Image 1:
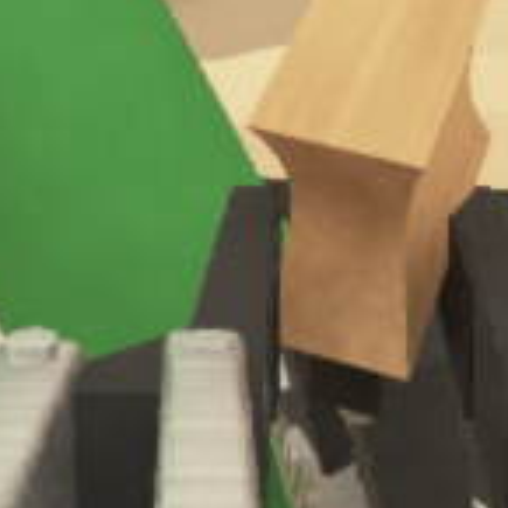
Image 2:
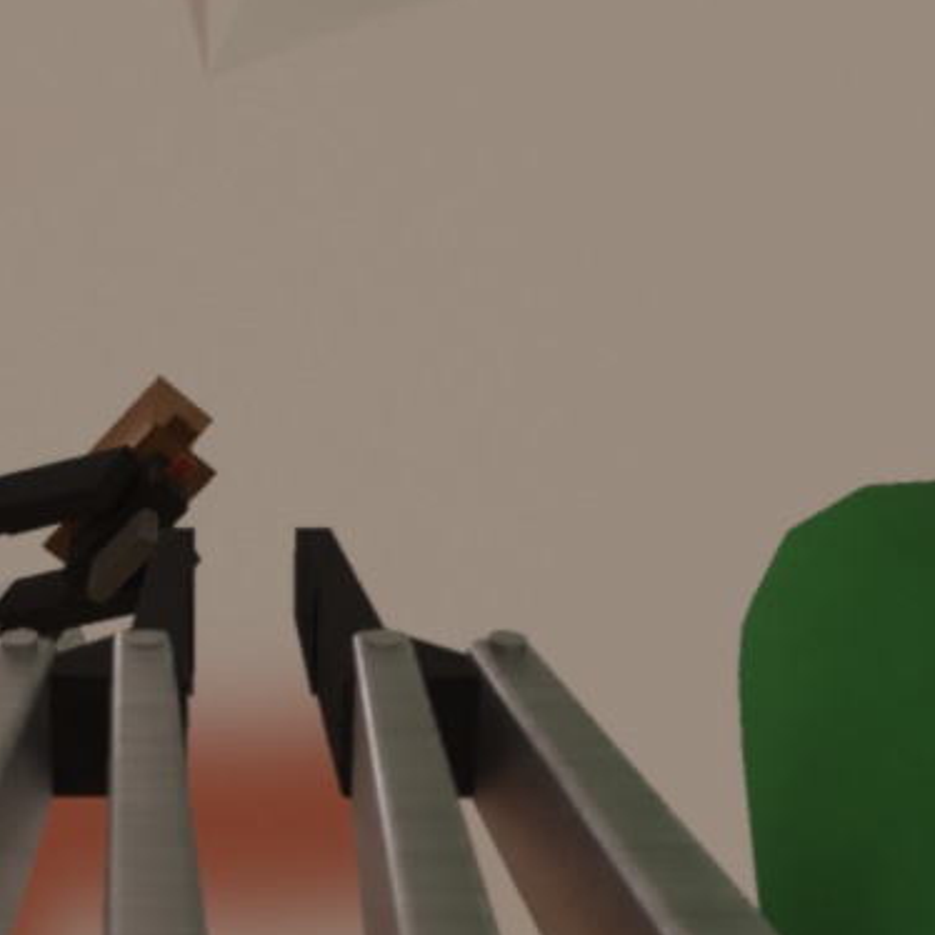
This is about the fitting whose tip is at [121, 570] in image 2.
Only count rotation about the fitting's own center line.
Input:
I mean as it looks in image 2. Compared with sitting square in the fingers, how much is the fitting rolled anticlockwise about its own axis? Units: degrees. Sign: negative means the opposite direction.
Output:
+19
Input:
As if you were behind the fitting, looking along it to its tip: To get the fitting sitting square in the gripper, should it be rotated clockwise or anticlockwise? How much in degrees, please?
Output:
Anticlockwise, 19 deg
